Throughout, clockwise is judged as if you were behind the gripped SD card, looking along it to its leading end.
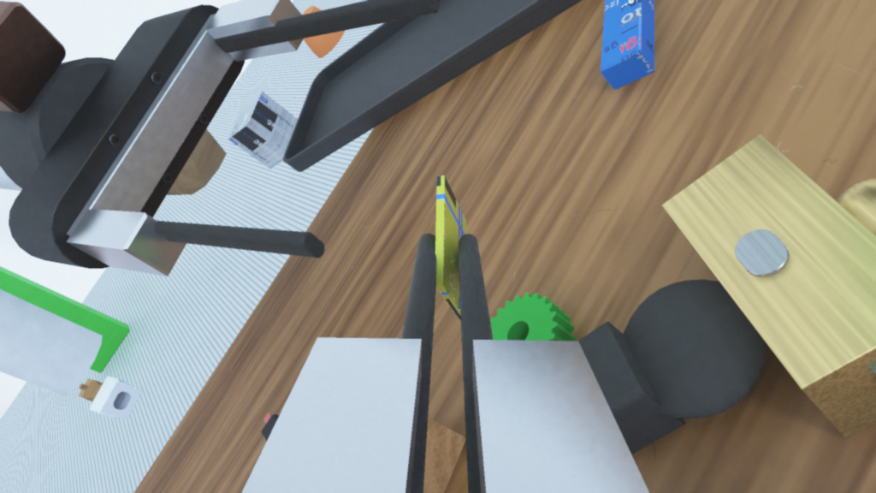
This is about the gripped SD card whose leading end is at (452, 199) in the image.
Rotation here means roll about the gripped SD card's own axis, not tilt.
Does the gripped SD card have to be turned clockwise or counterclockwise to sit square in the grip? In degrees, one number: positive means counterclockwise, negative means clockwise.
-16
